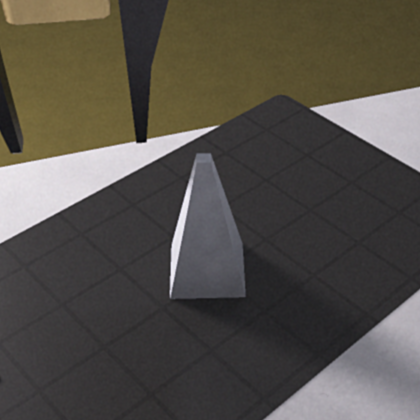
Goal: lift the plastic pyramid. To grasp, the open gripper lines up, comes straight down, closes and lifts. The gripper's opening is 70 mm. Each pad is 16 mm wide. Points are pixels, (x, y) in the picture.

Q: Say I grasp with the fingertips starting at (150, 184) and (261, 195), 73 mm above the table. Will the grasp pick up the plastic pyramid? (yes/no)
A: yes
